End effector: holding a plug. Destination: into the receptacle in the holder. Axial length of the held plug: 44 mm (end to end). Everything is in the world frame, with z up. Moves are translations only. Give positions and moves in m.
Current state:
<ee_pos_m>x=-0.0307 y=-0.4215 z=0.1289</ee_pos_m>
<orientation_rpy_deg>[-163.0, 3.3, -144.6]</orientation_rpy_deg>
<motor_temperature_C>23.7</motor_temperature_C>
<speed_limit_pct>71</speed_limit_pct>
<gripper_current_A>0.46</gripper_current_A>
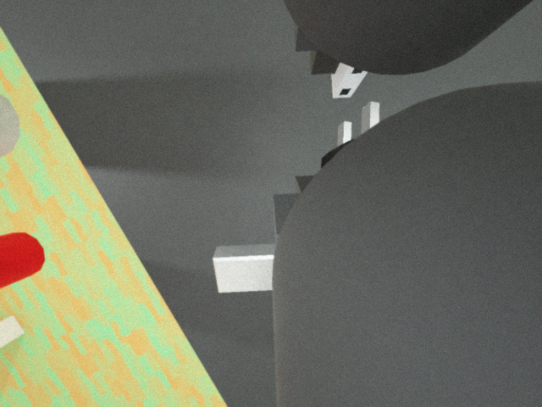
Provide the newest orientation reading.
[-163.0, 3.3, -144.6]
